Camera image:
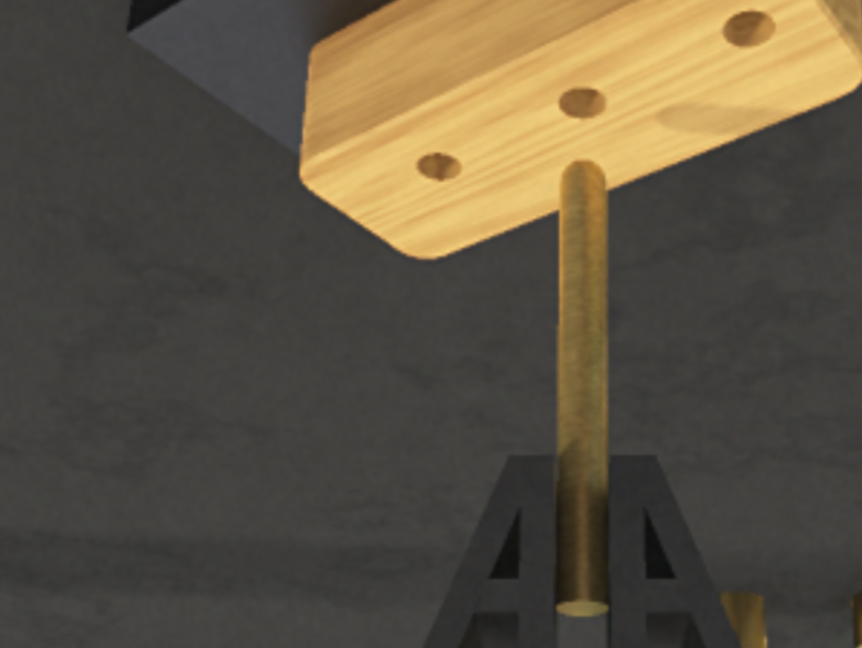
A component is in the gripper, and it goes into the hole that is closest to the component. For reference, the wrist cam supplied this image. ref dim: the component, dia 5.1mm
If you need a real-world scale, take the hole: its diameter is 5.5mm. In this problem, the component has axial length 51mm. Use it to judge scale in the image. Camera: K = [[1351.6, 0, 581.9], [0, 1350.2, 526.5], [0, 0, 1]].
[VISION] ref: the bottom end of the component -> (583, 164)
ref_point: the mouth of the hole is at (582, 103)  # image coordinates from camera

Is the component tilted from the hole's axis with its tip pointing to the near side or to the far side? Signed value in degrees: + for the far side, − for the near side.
-1

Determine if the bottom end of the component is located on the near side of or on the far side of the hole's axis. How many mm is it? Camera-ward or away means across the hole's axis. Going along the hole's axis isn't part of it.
1 mm to the far side

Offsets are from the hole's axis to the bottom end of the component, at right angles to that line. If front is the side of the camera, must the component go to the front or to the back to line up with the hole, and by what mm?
To the front, 1 mm.

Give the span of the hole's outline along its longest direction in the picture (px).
49

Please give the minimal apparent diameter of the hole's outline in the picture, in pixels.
32

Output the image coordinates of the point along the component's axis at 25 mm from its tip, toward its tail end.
(582, 367)

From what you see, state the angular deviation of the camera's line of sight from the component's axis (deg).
55

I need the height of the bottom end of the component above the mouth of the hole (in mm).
7

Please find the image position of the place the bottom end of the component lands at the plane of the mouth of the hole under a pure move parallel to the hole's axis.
(583, 110)
